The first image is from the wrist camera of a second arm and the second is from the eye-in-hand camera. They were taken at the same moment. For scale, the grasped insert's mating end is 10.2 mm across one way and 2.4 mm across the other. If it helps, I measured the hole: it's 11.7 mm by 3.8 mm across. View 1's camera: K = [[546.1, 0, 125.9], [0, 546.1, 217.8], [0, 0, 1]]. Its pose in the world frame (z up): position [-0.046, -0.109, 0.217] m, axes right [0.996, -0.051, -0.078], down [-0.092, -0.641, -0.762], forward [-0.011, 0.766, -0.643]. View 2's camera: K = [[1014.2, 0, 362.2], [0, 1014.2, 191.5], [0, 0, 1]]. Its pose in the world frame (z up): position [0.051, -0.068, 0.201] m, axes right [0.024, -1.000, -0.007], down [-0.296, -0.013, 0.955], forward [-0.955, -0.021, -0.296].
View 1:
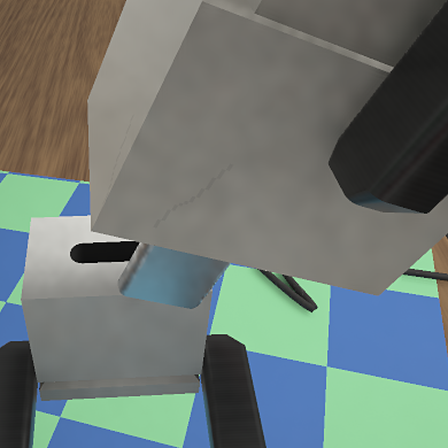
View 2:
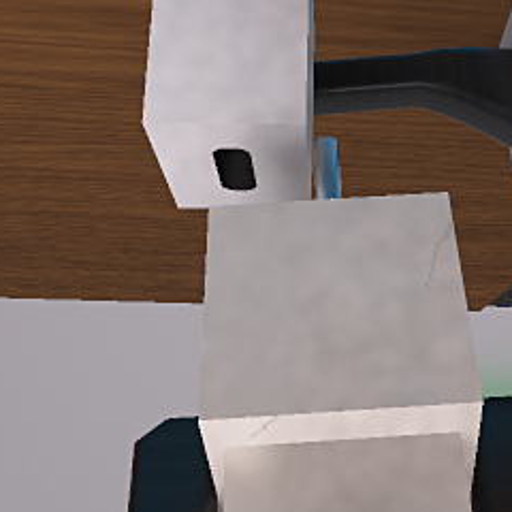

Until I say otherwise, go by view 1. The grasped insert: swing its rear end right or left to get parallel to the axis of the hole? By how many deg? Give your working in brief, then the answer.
Tip at x=157, y=294
30 mm back along its center line: x=307, y=71
If it were straight, that would be at x=167, y=40
The difference has a component of 141.5 px right
At about 12.57 px/mm, that's 141.5 / 12.57 = 11.3 mm
Its rear end leans asin(11.3 / 30) = 22° that way, so its tip points left
So: left, 22°
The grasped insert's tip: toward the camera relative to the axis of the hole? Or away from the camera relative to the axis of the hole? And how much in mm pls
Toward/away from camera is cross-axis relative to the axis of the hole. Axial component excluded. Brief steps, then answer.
View 1: tip at x=157, y=294, hole at x=114, y=251
View 2: tip at x=327, y=172, hole at x=235, y=170
Let g be the gap along the axis, d the offset away from view 1's camera, and s the offset to the right in view 1
s ≈ 5.2 mm
In view 1 it looks -5.1 mm out along the axis: 0.72 g + 0.69 d - 0.03 s = -5.1
In view 2 it looks 9.0 mm across the axis (right is positive): -1.0 d - 0.05 s = 9.0
Solving: g = 2.0 mm, d = -9.3 mm
So: toward, 9.3 mm
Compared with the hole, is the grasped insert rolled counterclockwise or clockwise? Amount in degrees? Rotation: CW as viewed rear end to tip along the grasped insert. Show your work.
Across its tip, its midline runs from x=118, y=287 to x=195, y=302
Matched to the hole, that would run from x=118, y=286 to x=195, y=303
So it's rolled about 2° counterclockwise
So: counterclockwise, 2°
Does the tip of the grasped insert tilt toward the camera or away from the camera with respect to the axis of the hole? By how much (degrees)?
away, 2°
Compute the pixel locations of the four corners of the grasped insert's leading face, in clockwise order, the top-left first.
x=117, y=279, x=193, y=294, x=196, y=310, x=118, y=295
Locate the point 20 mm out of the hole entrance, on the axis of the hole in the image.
x=110, y=115
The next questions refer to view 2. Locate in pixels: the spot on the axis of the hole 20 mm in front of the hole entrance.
x=225, y=362
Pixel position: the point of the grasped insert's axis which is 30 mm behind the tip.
x=343, y=446
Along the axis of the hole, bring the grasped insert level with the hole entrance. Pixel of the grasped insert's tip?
x=327, y=153
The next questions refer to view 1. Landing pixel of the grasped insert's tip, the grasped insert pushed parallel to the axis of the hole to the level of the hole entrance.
x=157, y=306
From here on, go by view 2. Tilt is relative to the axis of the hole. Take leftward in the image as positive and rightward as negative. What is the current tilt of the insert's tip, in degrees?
2°
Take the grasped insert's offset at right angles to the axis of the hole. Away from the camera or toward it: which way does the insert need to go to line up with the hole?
away
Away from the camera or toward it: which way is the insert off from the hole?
toward
